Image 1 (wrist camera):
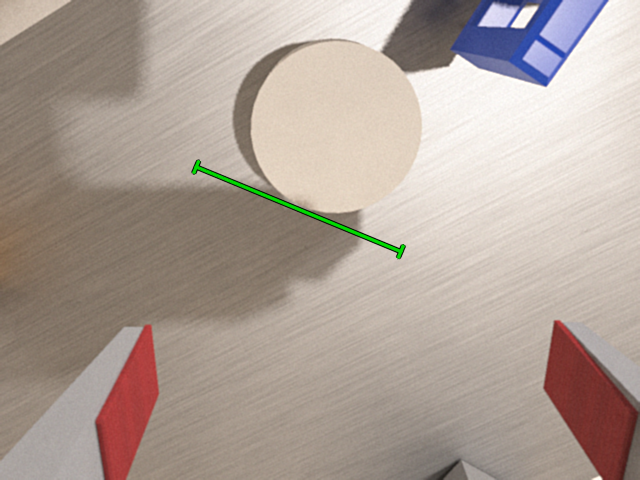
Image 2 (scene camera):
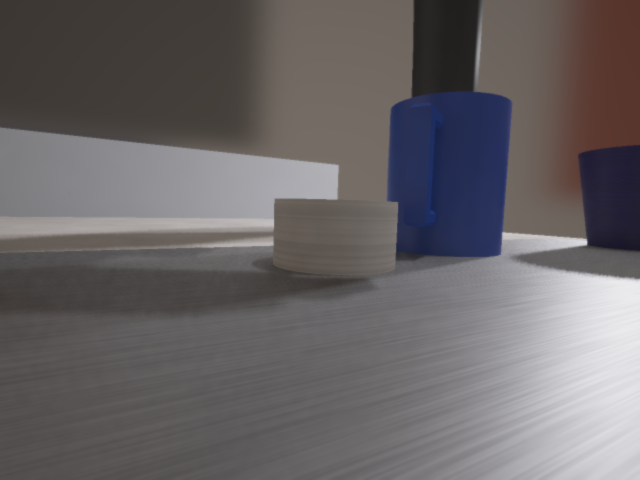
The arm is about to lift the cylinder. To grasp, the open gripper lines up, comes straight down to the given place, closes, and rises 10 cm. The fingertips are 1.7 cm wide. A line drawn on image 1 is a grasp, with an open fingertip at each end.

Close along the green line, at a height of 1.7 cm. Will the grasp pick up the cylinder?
No.
